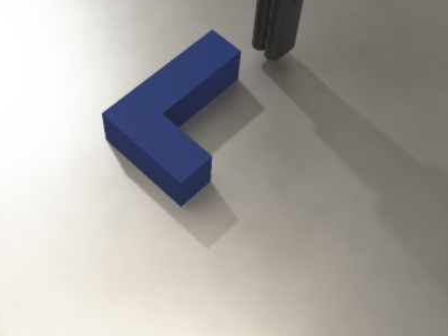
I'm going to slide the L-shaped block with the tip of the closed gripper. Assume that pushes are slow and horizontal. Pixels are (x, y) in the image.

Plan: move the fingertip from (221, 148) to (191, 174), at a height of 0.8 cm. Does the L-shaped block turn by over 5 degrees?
Yes.
